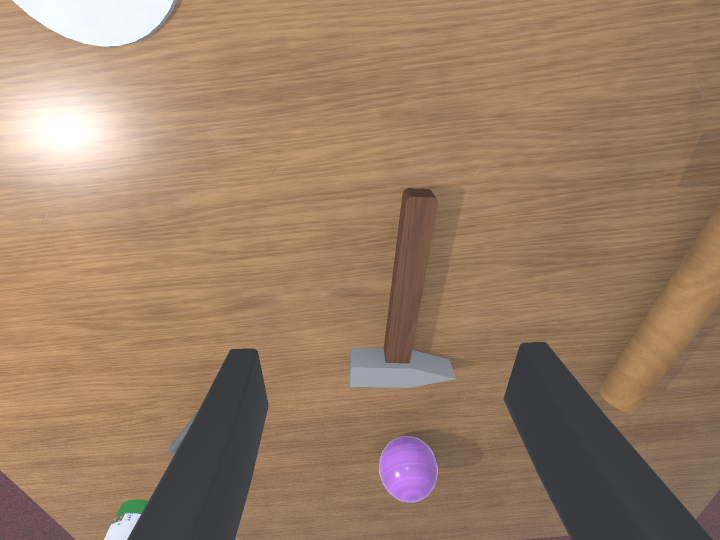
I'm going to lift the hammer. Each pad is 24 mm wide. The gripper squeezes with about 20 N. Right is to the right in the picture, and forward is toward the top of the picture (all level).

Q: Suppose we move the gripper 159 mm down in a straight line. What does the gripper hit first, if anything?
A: The hammer
